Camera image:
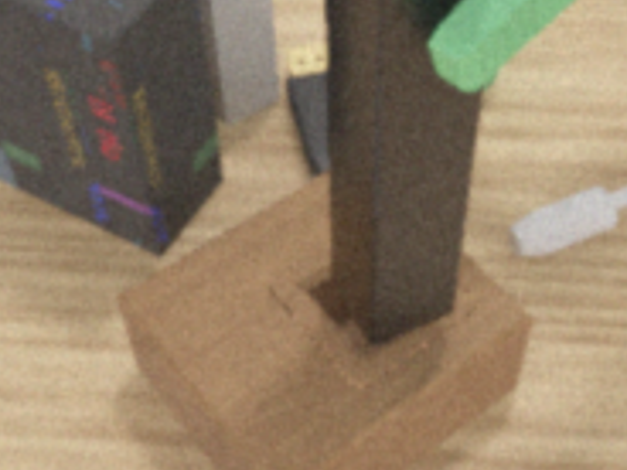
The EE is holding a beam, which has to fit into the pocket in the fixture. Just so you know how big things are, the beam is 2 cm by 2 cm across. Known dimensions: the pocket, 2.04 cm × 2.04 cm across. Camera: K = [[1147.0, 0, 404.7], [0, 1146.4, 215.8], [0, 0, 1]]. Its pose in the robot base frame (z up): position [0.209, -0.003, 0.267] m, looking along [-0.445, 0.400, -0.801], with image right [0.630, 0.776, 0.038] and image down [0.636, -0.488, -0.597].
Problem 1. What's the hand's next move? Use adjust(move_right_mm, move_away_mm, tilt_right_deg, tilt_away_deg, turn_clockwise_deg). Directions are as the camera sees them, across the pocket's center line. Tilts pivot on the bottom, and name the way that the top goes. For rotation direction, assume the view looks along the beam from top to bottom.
adjust(-4.3, 4.1, 0, 0, -11)
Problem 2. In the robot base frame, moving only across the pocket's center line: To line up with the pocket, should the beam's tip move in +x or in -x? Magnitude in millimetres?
5.9 mm -x
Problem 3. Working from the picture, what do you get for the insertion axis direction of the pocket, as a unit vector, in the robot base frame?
[0.00, 0.00, -1.00]
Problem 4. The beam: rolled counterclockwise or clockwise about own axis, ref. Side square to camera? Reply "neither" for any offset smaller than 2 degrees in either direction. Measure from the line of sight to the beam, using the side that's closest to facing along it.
Counterclockwise
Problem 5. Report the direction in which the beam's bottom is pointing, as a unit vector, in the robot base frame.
[0.00, 0.00, -1.00]
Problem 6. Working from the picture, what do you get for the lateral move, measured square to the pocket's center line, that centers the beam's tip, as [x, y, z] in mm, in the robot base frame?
[-5.9, -0.6, 0.0]
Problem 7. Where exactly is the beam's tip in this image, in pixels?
(392, 293)
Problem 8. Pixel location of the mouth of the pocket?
(372, 294)
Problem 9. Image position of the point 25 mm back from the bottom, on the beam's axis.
(395, 222)
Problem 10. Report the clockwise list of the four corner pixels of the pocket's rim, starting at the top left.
(306, 287), (379, 240), (438, 301), (363, 351)
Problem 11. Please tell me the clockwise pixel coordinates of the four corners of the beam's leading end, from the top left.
(328, 275), (412, 241), (457, 311), (370, 348)
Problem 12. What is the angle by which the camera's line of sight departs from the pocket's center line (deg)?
33
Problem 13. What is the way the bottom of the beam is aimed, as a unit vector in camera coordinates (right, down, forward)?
[-0.04, 0.60, 0.80]
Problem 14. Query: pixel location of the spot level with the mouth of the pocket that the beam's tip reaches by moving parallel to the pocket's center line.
(391, 311)
